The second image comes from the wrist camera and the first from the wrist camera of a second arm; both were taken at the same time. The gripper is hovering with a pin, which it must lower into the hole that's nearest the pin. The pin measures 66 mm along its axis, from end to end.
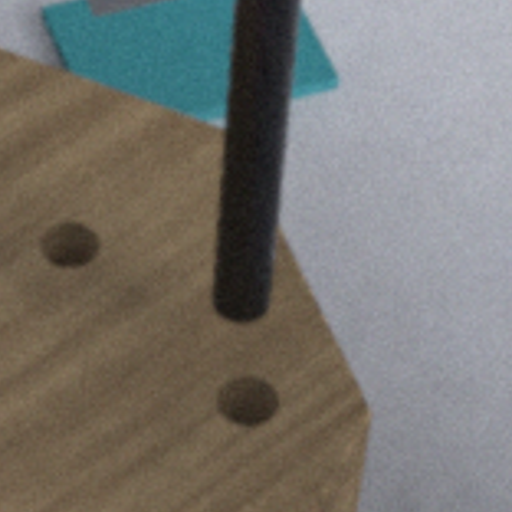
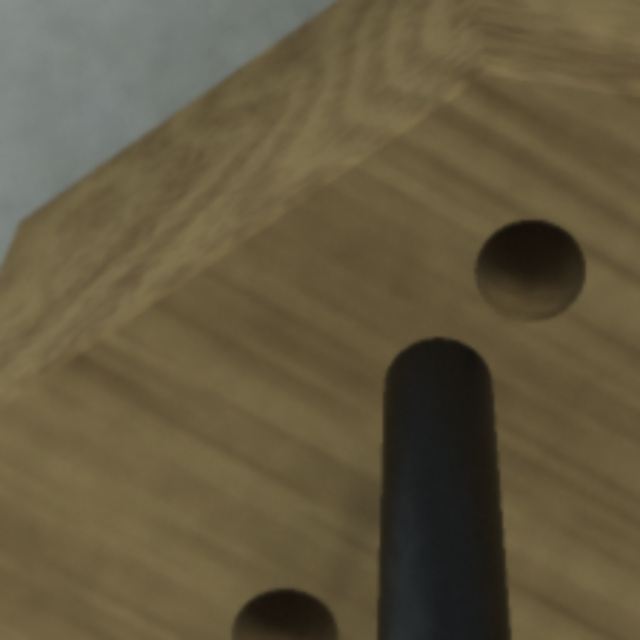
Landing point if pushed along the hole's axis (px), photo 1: [236, 355]
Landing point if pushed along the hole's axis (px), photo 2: [436, 315]
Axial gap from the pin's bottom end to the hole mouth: 8.7 mm
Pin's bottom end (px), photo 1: [240, 300]
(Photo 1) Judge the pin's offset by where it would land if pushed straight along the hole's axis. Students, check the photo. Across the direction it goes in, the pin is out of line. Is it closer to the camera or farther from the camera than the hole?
Farther
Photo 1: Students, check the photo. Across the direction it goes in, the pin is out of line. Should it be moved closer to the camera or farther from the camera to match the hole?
Closer
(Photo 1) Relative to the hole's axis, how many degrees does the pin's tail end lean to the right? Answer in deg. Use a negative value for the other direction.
0
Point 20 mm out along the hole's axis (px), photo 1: [259, 273]
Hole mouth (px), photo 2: [530, 271]
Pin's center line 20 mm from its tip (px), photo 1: [252, 165]
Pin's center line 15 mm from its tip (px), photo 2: [441, 540]
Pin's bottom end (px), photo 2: [438, 387]
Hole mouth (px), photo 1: [247, 401]
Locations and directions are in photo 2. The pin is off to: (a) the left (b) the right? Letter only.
a
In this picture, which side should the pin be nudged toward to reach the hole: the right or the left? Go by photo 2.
It should be nudged toward the right.
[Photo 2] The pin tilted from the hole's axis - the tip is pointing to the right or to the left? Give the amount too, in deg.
0°
